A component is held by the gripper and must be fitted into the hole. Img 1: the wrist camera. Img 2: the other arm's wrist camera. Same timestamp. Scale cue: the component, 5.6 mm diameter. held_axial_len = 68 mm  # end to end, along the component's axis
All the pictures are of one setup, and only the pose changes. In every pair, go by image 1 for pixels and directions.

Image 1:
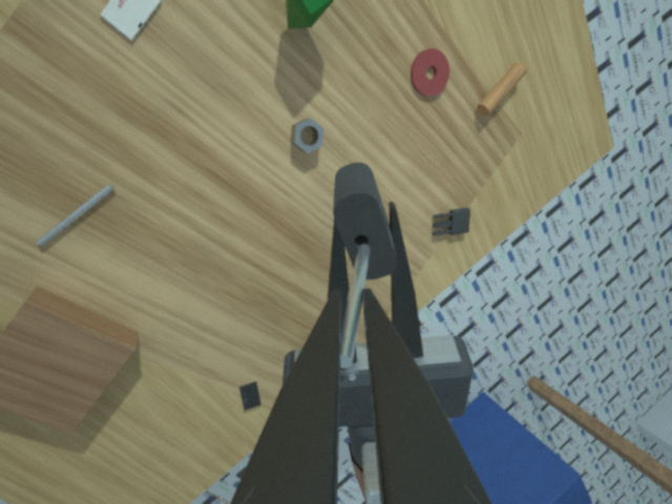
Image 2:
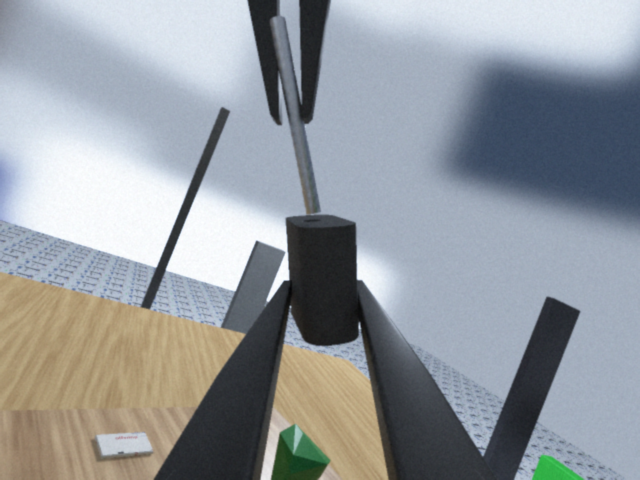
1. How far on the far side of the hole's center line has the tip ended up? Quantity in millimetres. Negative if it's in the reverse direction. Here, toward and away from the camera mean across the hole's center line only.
2.7
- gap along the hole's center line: 3.0 mm

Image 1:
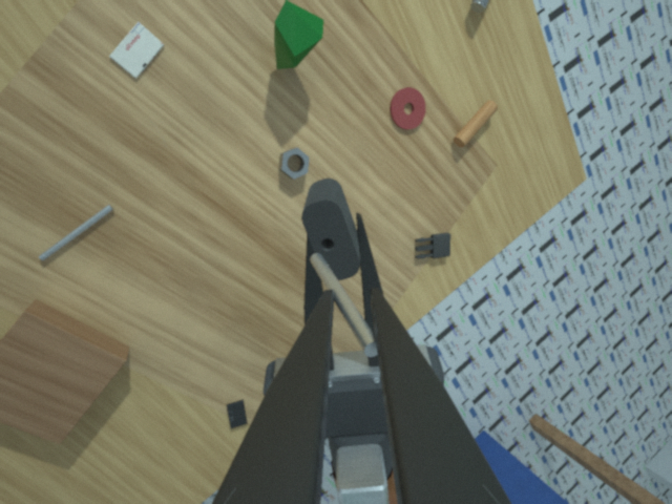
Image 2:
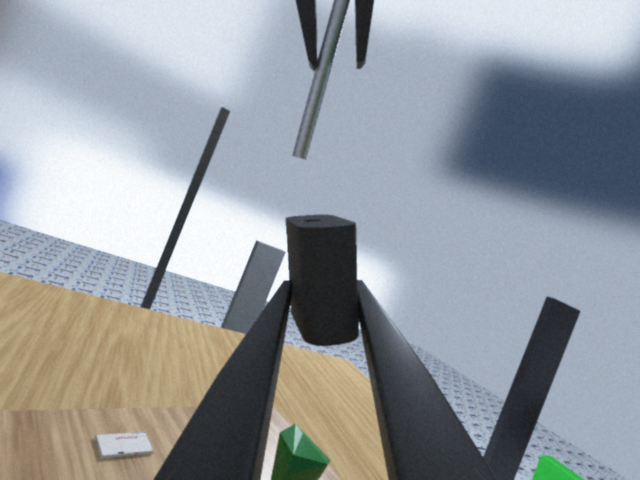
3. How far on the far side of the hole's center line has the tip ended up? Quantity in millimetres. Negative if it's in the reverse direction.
-3.0
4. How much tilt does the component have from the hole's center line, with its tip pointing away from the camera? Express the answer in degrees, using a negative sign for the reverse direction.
3
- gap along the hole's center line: 23.7 mm

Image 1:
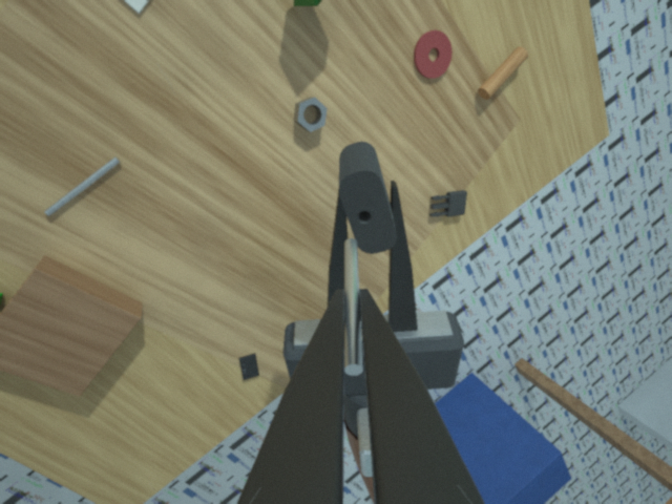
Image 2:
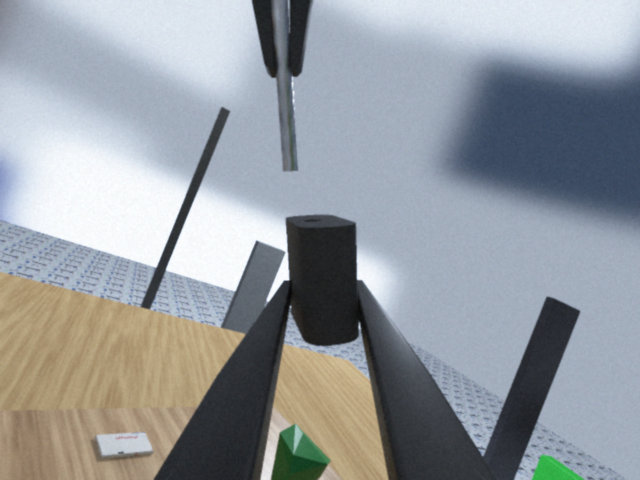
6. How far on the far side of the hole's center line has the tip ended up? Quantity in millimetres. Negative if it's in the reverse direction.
2.8
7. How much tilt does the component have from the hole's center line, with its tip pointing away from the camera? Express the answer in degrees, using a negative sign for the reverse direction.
-3
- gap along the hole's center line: 18.7 mm

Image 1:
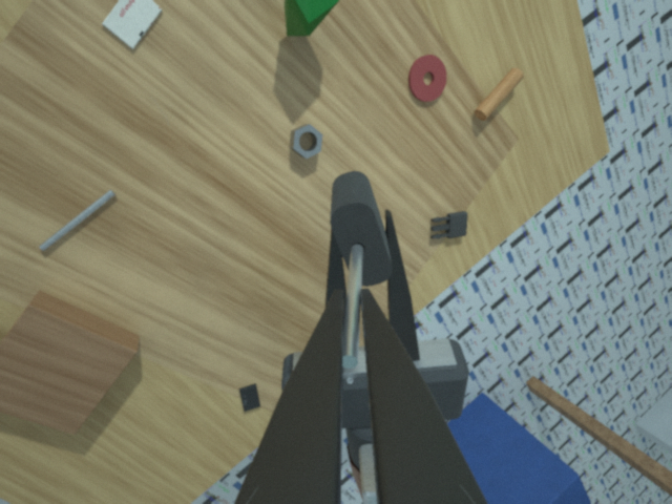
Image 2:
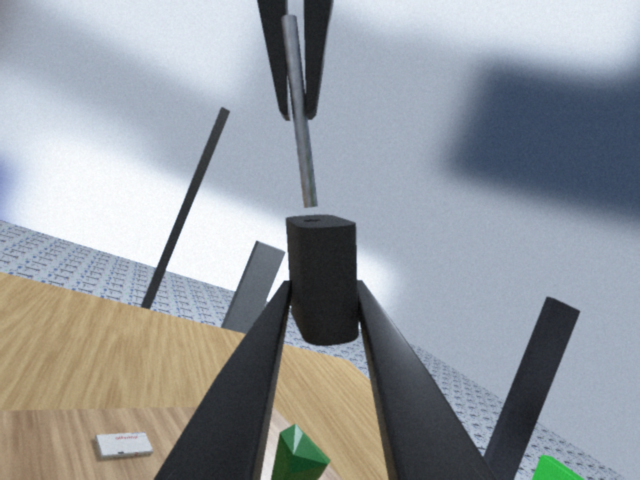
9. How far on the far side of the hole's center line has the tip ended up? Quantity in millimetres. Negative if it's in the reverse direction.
-2.8
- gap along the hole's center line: 5.0 mm

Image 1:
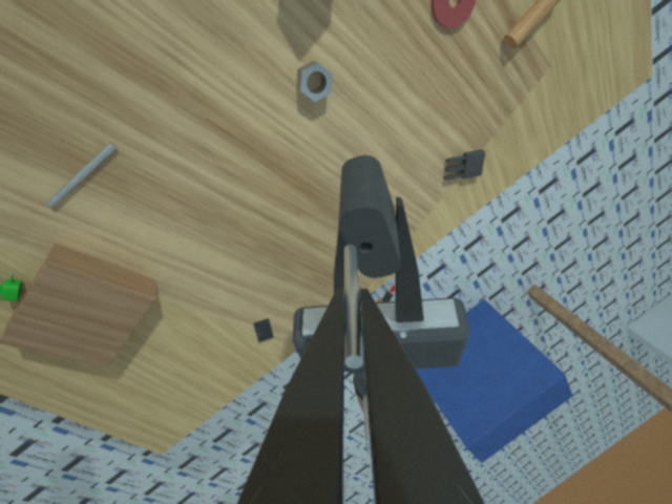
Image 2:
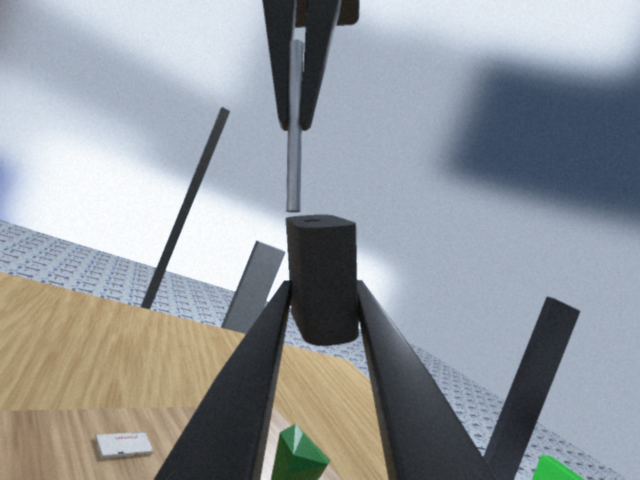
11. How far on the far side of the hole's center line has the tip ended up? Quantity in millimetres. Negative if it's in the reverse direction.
-1.9
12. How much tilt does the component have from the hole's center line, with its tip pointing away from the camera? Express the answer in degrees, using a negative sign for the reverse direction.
14
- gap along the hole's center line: 3.6 mm

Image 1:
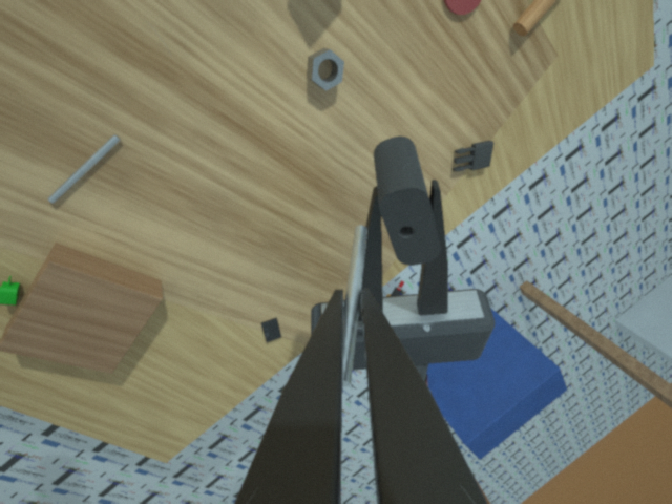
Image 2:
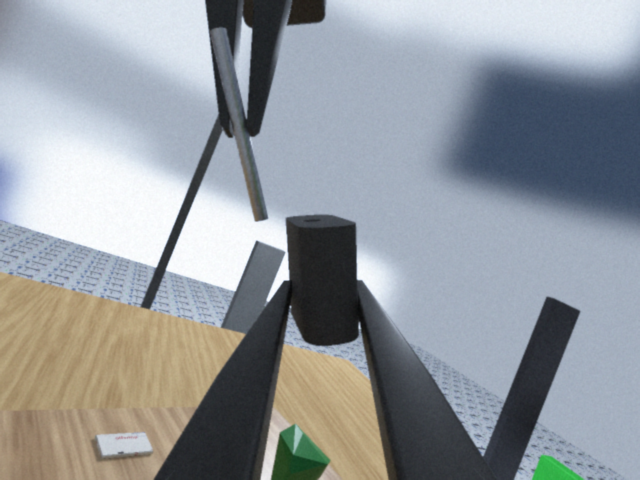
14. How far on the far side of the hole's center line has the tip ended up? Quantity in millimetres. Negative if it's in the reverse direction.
-5.5
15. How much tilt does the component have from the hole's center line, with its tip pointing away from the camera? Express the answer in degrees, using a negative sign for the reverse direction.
-6
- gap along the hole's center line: 0.6 mm
